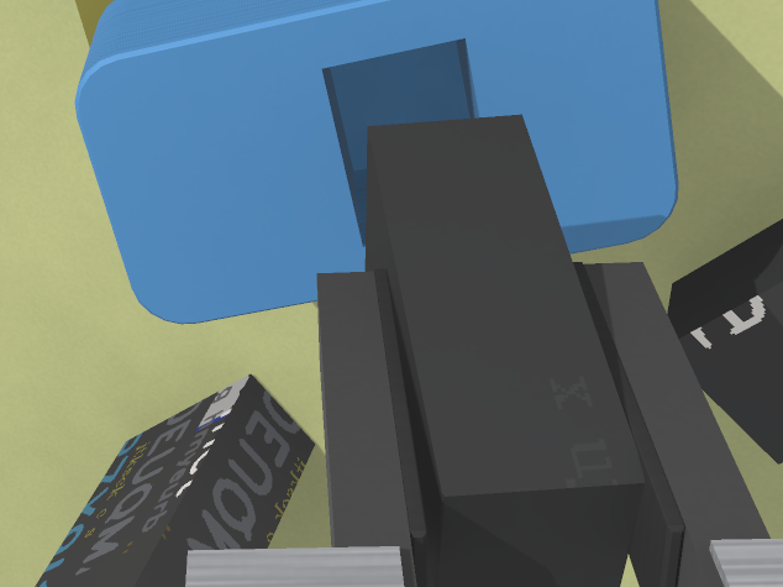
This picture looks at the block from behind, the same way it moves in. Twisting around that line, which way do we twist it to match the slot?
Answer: Counterclockwise.
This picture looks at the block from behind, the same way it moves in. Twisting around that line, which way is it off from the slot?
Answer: Clockwise.
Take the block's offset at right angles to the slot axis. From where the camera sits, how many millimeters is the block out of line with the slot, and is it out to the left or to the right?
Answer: 1.6 mm, to the right
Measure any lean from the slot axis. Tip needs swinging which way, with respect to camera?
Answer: Away from the camera.
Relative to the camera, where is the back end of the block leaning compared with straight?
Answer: Away from the camera
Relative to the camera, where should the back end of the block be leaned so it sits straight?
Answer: Toward the camera
